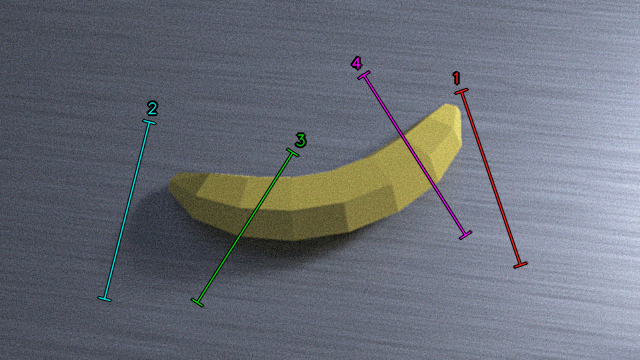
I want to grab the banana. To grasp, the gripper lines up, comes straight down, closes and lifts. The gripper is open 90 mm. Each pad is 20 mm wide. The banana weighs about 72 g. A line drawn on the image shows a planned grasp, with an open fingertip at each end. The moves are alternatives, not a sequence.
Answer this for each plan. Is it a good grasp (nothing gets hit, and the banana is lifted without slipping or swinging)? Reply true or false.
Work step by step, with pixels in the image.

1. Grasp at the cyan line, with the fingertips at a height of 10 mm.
Open fingertips: [104, 299] and [149, 122]
Way in: clear.
Between the pads: nothing. They close 8 mm to the side of it.
Answer: false

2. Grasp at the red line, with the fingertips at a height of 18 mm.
Open fingertips: [461, 91] and [520, 265]
Way in: clear.
The fingers overlap it by 2 mm from their tips.
They meet a corner or a slope.
That's too steep for friction to hold.
Answer: false
